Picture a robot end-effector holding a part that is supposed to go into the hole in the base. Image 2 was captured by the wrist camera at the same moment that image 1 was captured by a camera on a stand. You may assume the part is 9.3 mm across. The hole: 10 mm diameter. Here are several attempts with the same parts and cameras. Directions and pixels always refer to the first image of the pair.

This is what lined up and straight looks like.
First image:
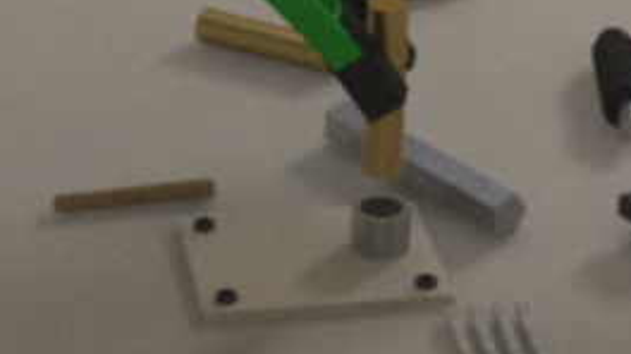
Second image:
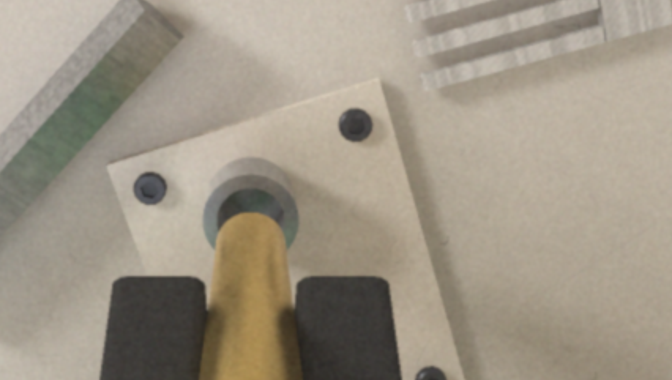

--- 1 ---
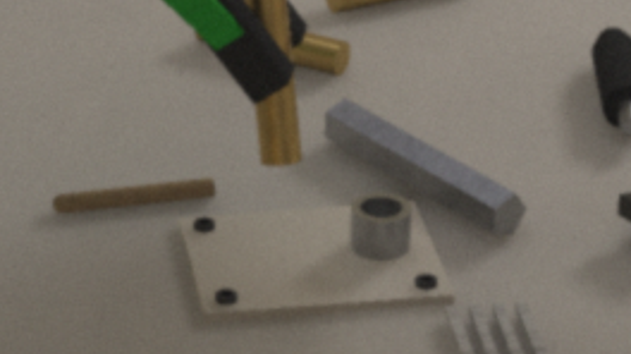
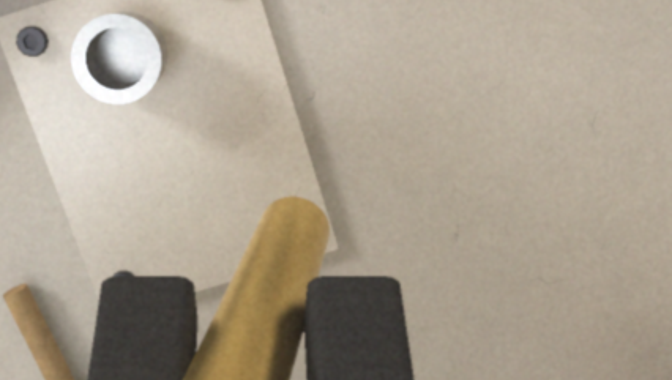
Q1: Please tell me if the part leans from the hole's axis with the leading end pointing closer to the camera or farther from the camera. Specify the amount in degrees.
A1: Closer, 13.5°
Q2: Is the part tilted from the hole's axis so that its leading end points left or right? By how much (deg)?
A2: Right, 6.7°
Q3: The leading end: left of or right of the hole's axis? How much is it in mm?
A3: Left, 22.8 mm
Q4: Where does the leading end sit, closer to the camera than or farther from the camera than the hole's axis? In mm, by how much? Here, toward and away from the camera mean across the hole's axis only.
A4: Closer, 24.6 mm
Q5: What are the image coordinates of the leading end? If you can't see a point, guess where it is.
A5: (281, 160)

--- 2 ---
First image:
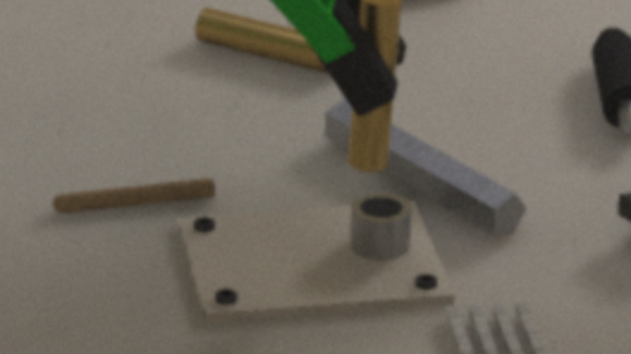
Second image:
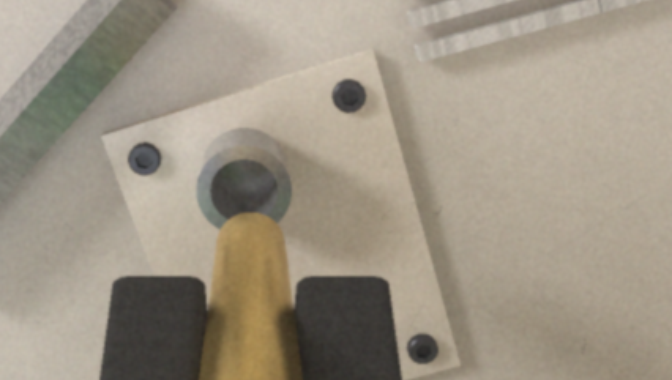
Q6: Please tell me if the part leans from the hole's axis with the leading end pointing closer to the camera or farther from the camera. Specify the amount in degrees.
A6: Farther, 0.4°
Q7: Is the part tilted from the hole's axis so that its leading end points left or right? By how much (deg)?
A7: Left, 2.6°
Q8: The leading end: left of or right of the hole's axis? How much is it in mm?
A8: Left, 3.4 mm
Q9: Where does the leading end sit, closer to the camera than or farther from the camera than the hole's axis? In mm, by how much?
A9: Closer, 0.7 mm
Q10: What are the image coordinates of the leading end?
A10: (367, 162)

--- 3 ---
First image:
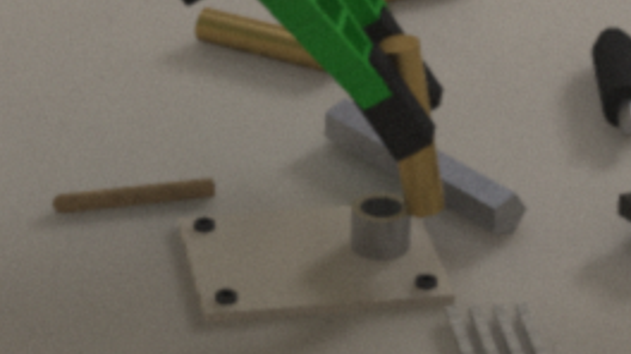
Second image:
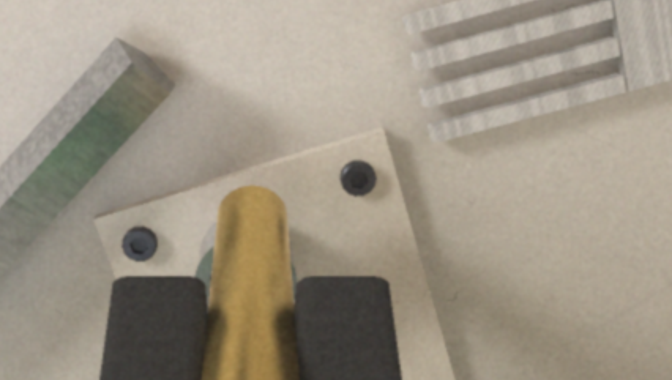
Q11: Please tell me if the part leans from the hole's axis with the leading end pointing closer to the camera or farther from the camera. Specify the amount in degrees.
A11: Closer, 0.9°
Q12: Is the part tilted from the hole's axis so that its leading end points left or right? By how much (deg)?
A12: Right, 10.1°
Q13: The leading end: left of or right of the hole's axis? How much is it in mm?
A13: Right, 10.1 mm
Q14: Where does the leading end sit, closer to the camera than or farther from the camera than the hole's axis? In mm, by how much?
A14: Closer, 1.7 mm
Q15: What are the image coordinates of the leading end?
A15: (425, 207)

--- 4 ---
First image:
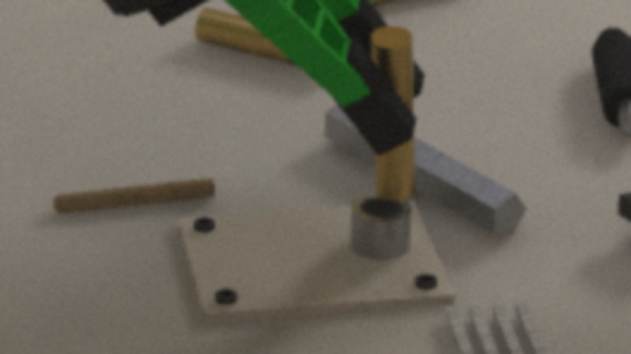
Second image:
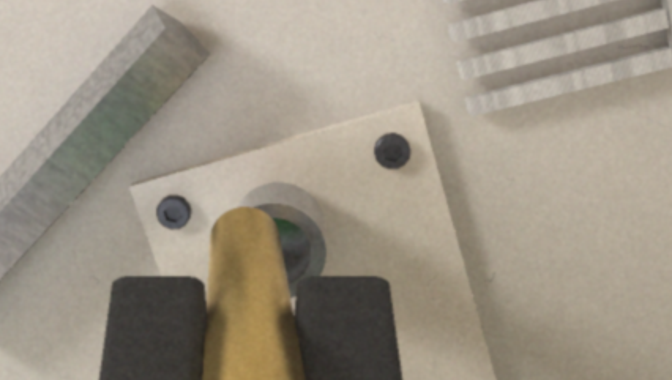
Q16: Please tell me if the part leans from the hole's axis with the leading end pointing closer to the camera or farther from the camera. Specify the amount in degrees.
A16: Farther, 7.2°
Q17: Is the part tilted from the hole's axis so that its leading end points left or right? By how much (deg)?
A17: Right, 2.8°
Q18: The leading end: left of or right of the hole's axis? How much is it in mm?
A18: Right, 3.1 mm
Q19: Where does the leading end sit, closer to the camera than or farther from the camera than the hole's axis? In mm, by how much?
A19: Farther, 3.6 mm
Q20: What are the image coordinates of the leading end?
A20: (395, 189)
